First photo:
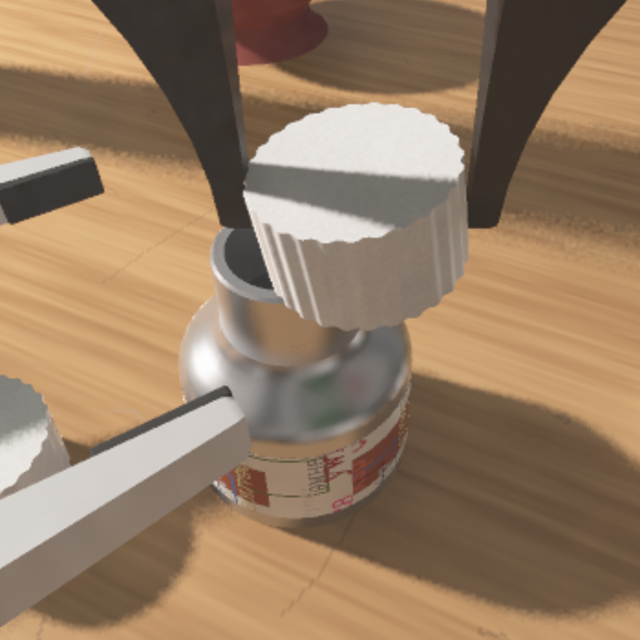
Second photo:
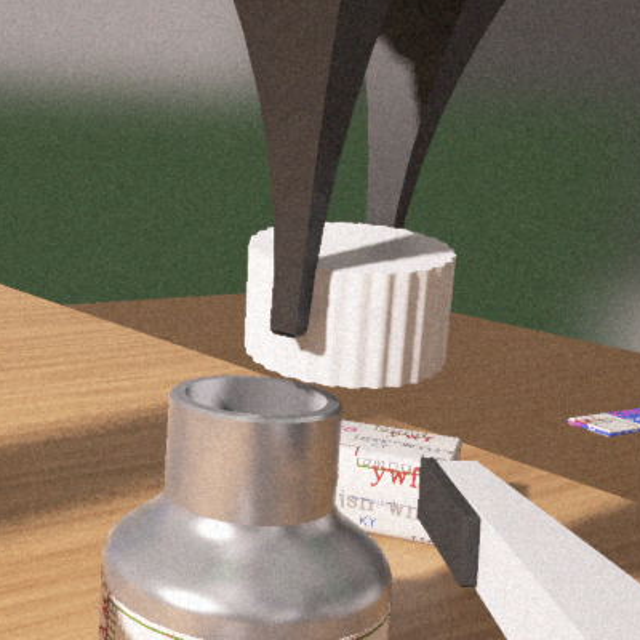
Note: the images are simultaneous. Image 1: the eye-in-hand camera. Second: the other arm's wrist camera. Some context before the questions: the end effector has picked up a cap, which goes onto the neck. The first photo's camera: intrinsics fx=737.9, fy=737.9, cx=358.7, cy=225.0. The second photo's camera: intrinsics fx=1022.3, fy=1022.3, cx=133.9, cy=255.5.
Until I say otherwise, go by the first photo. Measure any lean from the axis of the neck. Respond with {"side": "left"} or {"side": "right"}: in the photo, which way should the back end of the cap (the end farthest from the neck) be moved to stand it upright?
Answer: {"side": "right"}

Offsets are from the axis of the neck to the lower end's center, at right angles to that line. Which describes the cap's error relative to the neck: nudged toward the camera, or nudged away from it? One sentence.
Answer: It's nudged toward the camera.

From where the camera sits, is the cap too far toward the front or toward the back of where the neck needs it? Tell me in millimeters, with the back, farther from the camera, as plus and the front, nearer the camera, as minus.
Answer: -9.8 mm

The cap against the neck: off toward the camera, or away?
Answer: toward the camera

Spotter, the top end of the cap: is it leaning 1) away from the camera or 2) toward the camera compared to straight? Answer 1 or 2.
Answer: 2

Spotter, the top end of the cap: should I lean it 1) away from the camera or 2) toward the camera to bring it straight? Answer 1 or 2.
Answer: 1

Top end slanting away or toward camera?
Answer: toward

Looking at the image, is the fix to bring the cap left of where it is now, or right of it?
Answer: The fix is to bring it left.

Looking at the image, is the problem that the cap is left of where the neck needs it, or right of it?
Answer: It's right of it.
